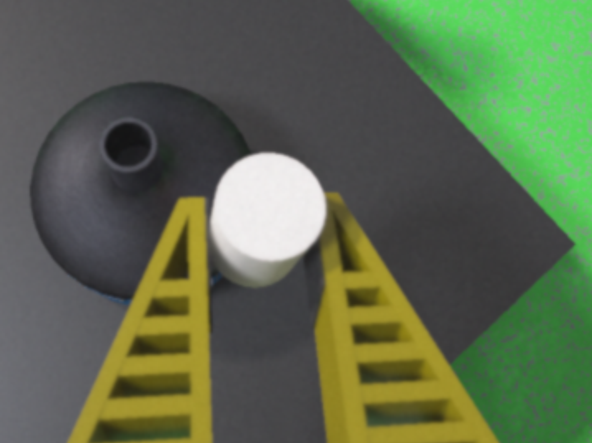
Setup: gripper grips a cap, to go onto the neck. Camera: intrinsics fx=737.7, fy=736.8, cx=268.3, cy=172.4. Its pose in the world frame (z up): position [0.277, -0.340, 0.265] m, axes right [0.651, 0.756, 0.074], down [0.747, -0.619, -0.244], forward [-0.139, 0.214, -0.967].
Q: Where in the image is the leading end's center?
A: (253, 241)
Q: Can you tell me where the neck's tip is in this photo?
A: (128, 144)
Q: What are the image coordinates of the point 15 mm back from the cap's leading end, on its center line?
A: (263, 221)
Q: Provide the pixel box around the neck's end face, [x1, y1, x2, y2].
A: [98, 116, 157, 172]
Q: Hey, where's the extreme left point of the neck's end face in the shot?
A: (98, 143)
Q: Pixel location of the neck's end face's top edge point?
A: (129, 116)
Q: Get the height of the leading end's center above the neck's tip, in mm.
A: 7
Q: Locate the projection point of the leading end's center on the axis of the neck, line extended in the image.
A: (123, 133)
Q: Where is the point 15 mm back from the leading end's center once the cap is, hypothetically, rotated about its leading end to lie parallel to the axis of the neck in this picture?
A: (258, 227)
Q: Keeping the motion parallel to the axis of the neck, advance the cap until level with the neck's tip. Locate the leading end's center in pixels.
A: (251, 247)
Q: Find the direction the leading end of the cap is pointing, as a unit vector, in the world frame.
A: [0.02, -0.09, -1.00]
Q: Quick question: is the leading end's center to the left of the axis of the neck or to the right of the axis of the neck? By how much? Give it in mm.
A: 25 mm right
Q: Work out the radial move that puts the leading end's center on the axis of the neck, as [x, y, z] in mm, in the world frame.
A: [-31.5, -5.4, 0.0]
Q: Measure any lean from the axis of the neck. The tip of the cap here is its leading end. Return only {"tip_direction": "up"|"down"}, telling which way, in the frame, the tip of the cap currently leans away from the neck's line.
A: {"tip_direction": "down"}
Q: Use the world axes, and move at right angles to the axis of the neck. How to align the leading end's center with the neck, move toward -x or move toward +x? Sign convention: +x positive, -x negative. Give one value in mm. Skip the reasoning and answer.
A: -32
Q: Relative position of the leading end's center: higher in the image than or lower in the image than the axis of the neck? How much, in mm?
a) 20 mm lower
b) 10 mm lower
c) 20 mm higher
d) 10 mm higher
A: a
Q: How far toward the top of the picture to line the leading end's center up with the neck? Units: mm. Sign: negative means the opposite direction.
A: +20
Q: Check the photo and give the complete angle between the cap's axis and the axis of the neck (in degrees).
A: 5
